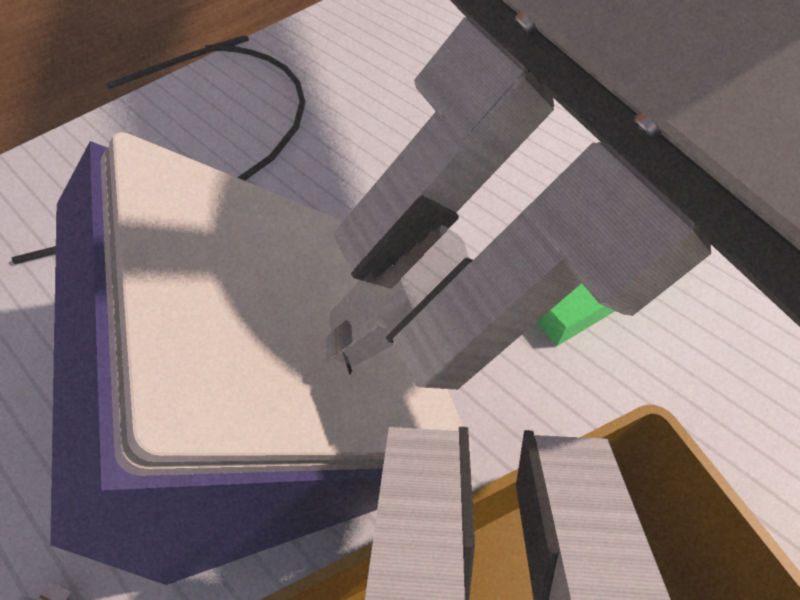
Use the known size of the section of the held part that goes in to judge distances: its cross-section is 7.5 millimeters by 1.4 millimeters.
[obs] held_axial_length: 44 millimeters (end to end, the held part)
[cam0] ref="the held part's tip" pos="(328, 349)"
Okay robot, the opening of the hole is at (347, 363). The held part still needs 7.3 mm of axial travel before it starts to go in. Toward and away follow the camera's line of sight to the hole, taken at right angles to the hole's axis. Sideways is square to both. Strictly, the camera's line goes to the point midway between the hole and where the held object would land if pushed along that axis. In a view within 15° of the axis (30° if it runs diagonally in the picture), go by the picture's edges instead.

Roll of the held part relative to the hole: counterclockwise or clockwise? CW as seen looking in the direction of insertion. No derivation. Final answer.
Clockwise
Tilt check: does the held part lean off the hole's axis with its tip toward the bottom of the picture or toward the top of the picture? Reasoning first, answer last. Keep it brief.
Tip at (328, 349)
30 mm back along its center line: (409, 286)
If it were straight, that would be at (407, 276)
The difference has a component of 8.2 px toward the bottom of the picture
At about 4.47 px/mm, that's 8.2 / 4.47 = 1.8 mm
Its tail end leans asin(1.8 / 30) = 3° that way, so its tip points toward the top of the picture
Final answer: Up
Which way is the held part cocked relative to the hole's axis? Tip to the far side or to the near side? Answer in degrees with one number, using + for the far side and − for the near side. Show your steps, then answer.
If it were straight, the held part would be seen about 53° from end-on
It's seen about 48° from end-on
Its tail end leans 53 - 48 = 5° to the near side, so its tip points to the far side
Final answer: +5
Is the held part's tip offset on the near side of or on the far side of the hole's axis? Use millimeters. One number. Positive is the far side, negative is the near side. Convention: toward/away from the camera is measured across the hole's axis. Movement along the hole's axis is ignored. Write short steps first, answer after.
Tip at (328, 349), hole at (347, 363)
Gap along the axis ≈ 7.3 mm
Pushed straight in, it lands at (311, 365)
Its miss has a component of 28.1 px to the near side
Scale that way ≈ 2.3 px/mm
Offset = 28.1 / 2.3 = 12.2 mm
Final answer: -12.2
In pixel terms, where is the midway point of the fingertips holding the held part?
(388, 311)
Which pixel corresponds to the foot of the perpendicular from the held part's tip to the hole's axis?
(364, 348)
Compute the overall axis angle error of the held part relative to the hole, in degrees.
6°
